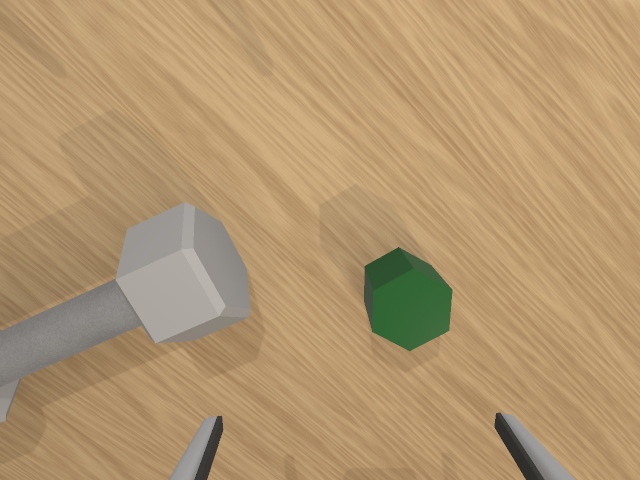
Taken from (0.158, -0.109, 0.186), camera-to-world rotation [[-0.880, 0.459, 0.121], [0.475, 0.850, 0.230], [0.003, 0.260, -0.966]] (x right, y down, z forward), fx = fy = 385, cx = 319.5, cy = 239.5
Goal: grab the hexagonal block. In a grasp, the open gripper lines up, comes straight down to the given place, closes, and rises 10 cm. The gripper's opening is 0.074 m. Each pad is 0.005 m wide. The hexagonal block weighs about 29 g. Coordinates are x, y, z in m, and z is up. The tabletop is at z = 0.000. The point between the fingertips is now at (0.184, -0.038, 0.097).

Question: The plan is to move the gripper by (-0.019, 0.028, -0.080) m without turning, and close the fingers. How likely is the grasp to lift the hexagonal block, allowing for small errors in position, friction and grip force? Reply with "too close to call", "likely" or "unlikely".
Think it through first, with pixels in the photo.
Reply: Open fingertips: (326, 330) and (479, 328)
Their height above the table: 0.017 m
Way in: clear.
The fingers overlap it by 0.016 m from their tips.
They only catch its edge, so the first finger pushes it aside.
Answer: unlikely
